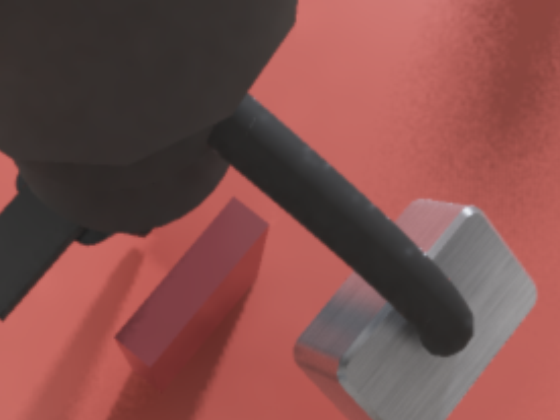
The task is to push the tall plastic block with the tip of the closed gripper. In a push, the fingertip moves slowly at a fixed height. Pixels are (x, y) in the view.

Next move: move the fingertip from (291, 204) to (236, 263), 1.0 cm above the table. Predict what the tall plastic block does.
It slides along with almost no turn.
